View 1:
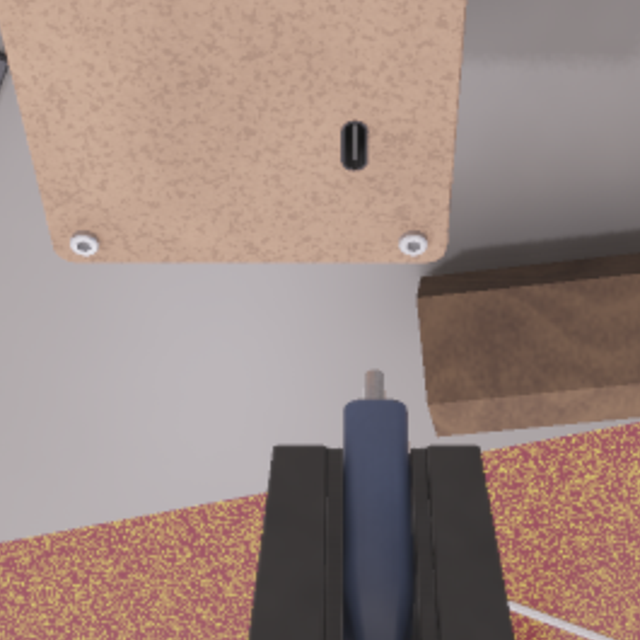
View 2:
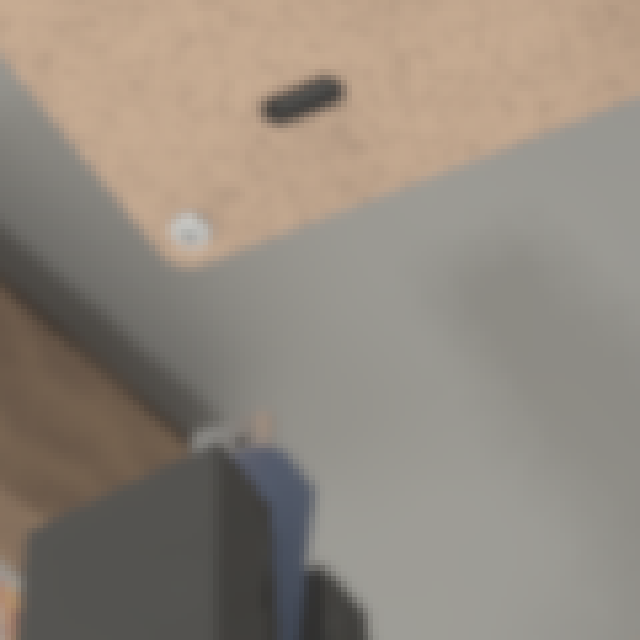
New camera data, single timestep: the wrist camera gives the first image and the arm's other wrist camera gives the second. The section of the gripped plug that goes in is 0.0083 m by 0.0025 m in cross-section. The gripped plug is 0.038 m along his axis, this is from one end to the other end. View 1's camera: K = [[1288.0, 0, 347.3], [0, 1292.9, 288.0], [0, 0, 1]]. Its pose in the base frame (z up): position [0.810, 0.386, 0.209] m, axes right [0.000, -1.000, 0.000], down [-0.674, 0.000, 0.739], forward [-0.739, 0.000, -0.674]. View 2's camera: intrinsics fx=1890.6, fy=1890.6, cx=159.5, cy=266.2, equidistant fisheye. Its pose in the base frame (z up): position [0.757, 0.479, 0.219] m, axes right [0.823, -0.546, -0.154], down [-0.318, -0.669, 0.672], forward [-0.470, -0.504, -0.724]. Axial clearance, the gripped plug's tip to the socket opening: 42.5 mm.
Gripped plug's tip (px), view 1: [373, 388]
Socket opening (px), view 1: [354, 146]
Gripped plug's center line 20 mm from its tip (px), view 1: [376, 525]
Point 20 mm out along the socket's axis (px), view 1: [355, 243]
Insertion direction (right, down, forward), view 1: [0.00, -0.74, 0.67]
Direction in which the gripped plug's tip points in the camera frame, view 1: [0.00, -0.74, 0.67]
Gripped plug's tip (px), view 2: [236, 428]
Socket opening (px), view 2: [302, 100]
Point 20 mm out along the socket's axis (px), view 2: [281, 229]
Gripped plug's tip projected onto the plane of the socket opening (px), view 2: [287, 127]
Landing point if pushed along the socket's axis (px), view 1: [369, 162]
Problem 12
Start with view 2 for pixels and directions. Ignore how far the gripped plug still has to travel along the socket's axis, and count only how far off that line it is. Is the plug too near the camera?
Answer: No
